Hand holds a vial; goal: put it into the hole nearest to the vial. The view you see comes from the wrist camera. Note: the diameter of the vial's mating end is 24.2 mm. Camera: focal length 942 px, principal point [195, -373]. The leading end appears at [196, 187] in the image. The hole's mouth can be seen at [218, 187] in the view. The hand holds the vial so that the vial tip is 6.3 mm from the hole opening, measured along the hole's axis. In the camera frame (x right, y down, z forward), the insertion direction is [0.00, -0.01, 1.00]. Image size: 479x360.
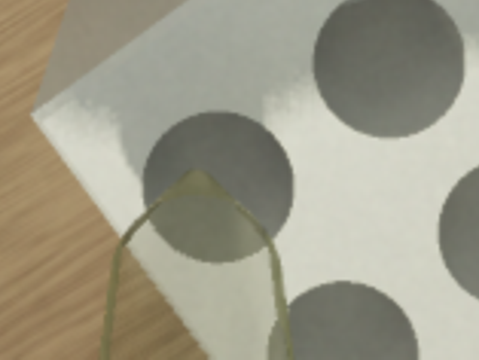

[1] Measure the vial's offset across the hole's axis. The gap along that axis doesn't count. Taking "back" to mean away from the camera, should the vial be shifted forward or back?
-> back
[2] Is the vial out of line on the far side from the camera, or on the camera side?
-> On the camera side, 3.8 mm.
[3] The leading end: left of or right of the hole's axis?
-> Left
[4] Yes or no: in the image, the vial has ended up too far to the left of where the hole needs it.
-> Yes
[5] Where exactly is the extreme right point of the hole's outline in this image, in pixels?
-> [294, 185]
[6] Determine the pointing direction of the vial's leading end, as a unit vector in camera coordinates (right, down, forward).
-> [0.00, -0.01, 1.00]
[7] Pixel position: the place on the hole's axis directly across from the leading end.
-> [219, 210]
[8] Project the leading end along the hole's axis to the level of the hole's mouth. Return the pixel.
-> [196, 164]
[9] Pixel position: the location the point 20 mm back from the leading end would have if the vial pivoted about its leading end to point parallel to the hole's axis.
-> [196, 273]
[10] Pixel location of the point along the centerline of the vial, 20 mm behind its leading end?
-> [196, 273]
